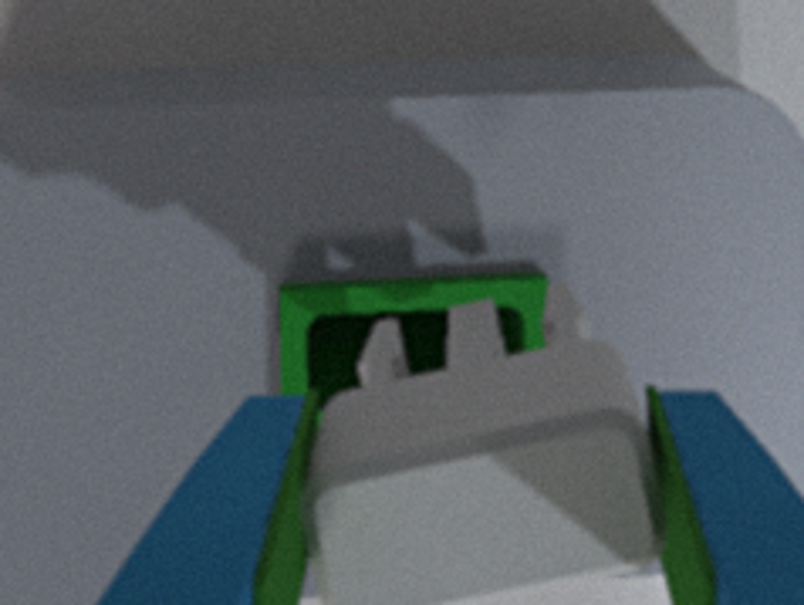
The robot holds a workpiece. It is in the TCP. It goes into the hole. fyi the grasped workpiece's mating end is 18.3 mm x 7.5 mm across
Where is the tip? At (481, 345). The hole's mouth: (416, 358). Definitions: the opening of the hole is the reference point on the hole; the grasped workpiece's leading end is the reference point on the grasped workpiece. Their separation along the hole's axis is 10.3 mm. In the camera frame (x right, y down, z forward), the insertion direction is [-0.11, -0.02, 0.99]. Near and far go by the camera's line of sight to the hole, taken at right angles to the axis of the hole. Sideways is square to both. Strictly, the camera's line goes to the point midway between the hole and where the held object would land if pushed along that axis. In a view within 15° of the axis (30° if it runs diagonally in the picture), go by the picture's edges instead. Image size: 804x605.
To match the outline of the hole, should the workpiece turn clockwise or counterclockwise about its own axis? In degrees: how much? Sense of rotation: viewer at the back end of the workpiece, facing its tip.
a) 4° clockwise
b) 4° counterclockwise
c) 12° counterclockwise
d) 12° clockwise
d
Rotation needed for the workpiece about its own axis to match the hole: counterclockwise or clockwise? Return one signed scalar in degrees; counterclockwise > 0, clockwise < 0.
-12
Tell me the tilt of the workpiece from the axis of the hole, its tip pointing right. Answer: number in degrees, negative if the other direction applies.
7
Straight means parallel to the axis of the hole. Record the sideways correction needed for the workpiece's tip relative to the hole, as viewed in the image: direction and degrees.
Left, 7°
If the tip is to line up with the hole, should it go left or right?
left
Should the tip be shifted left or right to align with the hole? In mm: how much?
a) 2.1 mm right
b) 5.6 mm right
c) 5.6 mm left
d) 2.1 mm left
c
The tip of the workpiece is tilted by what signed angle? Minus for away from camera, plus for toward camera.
-3°
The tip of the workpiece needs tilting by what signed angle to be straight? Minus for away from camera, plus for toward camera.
+3°
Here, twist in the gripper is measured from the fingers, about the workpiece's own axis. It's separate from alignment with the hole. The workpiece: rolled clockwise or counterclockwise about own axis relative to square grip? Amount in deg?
counterclockwise, 12°
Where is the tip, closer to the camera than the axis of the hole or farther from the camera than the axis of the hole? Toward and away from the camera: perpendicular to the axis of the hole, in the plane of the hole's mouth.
closer
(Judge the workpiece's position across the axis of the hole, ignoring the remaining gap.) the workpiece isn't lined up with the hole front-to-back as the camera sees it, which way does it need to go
back, away from the camera
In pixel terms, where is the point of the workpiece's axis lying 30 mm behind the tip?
(483, 477)
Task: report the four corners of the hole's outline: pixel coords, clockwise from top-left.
(305, 315), (524, 304), (526, 401), (307, 413)
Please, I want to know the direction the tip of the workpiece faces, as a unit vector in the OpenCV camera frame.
[0.01, -0.01, 1.00]
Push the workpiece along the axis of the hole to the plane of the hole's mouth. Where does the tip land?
(465, 311)
